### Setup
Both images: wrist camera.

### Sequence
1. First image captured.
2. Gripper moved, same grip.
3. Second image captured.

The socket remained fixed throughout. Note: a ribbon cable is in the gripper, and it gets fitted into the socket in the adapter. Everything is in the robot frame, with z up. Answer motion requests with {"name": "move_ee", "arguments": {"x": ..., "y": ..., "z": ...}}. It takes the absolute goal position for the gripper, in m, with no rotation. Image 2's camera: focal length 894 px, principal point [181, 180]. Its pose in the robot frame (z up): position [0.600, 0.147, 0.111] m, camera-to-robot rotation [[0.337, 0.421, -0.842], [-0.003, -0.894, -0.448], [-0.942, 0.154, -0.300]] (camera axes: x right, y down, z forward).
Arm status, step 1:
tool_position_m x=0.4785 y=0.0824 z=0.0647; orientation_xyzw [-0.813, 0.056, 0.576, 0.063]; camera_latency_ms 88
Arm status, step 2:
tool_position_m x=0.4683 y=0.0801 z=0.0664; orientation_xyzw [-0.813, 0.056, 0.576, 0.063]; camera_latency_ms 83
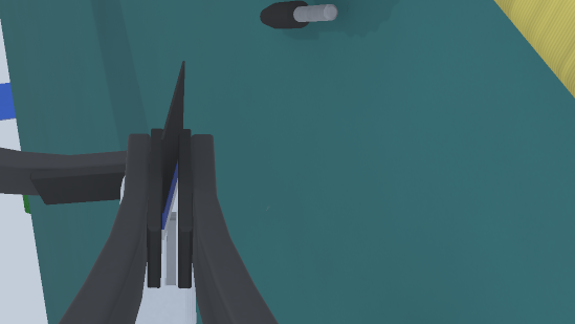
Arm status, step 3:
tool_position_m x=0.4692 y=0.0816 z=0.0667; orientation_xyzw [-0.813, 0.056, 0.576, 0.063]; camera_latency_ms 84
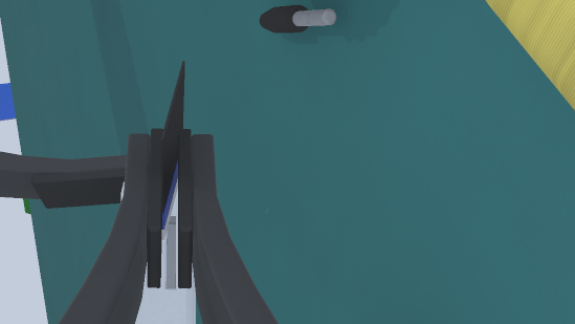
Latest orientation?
[-0.813, 0.056, 0.576, 0.063]
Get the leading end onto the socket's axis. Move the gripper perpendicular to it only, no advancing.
{"name": "move_ee", "arguments": {"x": 0.4697, "y": 0.0813, "z": 0.0669}}
